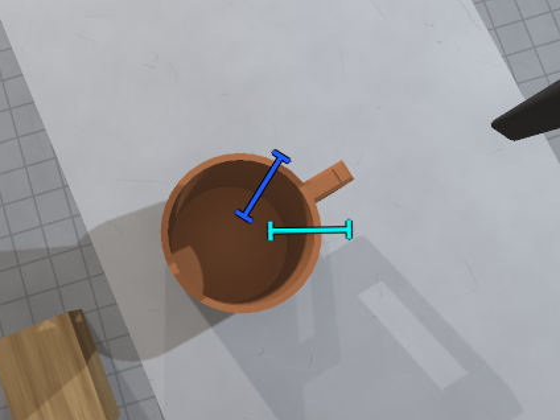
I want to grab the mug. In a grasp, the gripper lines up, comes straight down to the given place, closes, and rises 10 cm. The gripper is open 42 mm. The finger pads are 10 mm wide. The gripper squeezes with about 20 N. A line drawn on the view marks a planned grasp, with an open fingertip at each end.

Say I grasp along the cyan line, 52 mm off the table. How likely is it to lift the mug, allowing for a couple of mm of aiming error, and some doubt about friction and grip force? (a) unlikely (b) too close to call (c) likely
c
